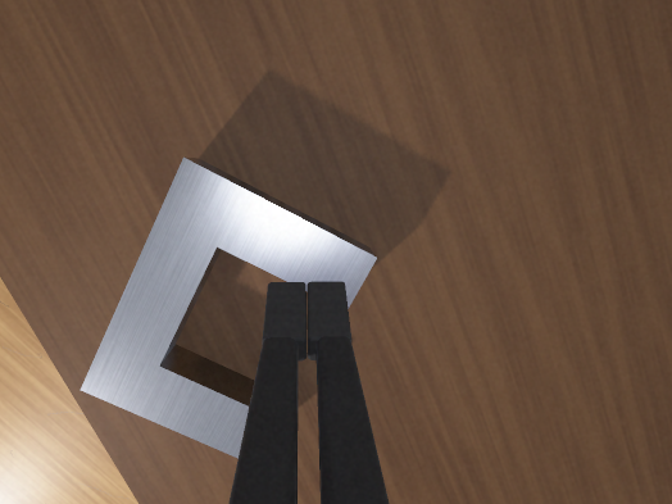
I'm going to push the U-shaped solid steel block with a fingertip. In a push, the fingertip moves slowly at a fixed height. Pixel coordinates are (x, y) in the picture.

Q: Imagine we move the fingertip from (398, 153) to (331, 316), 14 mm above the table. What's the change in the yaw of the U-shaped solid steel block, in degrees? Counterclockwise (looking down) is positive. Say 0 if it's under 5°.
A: -23

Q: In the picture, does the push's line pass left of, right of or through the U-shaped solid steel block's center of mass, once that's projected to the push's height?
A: Right of it

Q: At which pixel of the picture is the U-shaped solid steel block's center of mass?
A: (213, 308)

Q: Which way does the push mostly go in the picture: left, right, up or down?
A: down
